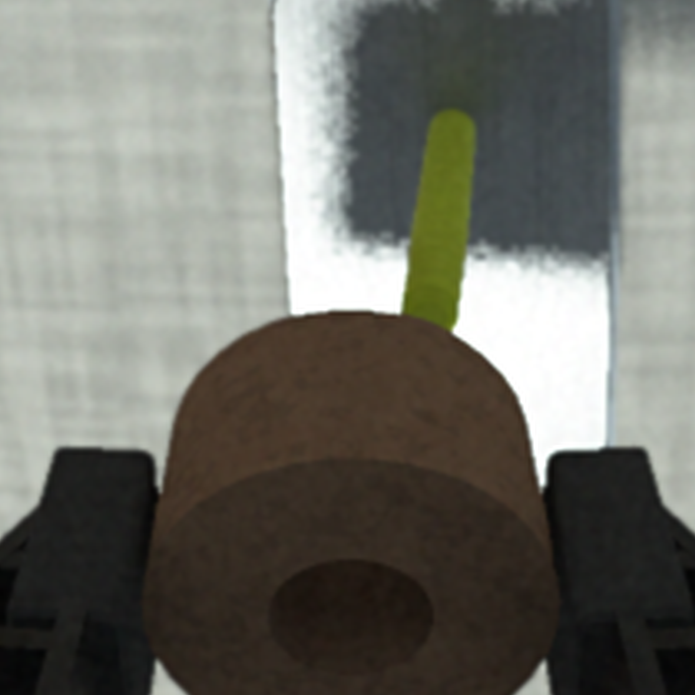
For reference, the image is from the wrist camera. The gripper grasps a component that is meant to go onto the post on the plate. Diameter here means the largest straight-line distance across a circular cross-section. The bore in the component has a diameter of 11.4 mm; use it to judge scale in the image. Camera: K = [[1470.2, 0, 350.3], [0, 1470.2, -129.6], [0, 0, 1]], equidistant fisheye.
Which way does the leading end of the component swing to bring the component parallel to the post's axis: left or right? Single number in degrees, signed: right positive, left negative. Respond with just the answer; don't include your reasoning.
7

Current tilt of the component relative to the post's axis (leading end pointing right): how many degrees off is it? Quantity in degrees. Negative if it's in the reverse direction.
-7

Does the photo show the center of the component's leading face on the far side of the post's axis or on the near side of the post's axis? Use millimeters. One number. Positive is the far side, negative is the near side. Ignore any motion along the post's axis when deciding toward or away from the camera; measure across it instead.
0.7

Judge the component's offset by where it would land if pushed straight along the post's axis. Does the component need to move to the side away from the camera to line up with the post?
No

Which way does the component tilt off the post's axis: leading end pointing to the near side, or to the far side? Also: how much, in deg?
4 degrees to the near side

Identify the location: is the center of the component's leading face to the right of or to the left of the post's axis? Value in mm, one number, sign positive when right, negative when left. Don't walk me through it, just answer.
-4.7

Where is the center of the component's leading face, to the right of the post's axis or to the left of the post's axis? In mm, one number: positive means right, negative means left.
-4.7
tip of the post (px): (429,319)
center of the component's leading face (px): (350,456)
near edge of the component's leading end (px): (375,306)
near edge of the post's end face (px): (431,302)
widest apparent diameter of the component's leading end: 360 px
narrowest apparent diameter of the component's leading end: 281 px
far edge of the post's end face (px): (426,335)
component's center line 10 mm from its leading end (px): (350,535)
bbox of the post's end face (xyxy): [410, 302, 447, 335]
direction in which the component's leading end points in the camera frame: [0.00, -0.24, 0.97]
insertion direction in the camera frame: [0.11, -0.16, 0.98]

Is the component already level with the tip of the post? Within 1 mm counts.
no
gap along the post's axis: 25.2 mm
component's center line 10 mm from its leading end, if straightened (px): (336,526)
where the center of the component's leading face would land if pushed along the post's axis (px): (378,317)
